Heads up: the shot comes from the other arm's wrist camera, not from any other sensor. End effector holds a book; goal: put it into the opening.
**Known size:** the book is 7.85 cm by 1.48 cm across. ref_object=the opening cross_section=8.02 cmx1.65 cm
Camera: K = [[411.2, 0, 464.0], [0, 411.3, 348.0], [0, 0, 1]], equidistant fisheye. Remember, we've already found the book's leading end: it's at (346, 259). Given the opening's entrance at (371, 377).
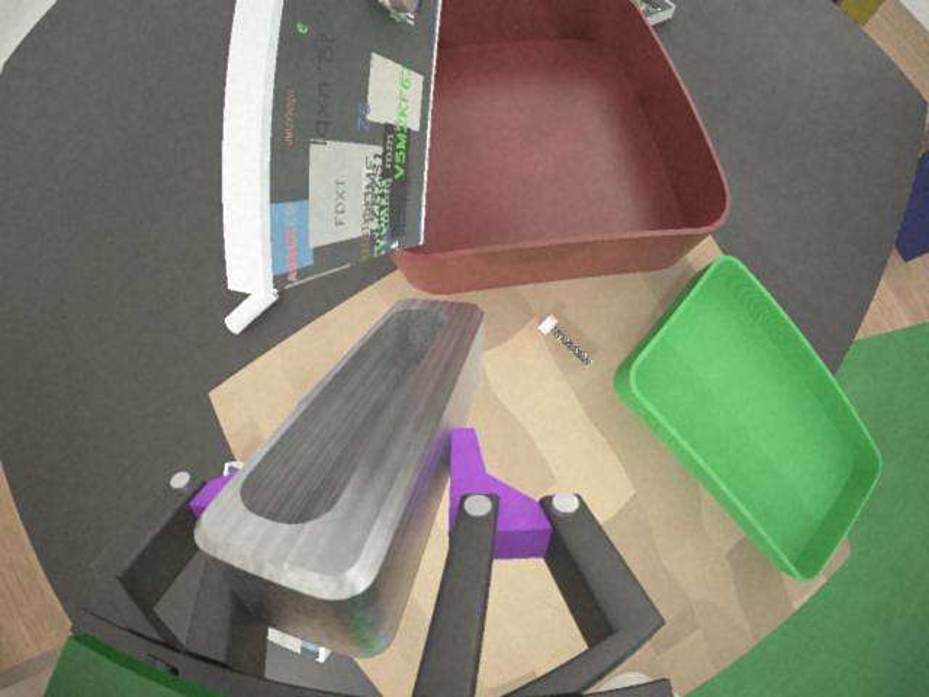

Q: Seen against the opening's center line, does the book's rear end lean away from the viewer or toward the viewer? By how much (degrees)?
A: 1° away
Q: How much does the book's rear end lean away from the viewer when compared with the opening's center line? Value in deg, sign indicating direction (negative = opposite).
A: 1
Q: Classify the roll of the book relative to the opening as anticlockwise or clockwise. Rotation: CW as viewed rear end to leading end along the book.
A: Clockwise
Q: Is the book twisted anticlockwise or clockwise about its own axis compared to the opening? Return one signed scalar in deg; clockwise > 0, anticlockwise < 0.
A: 10
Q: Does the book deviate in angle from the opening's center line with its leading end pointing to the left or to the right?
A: Left
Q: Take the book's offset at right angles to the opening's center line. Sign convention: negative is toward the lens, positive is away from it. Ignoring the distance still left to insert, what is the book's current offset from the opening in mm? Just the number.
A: 45.9
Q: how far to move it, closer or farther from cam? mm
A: closer, 45.9 mm
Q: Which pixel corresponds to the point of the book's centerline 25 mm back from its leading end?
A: (348, 174)
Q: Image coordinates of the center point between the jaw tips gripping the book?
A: (359, 16)
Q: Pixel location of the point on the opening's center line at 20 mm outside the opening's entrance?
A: (363, 284)
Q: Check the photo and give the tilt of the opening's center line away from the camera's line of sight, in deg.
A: 60
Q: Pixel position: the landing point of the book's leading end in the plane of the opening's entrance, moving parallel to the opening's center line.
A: (350, 305)
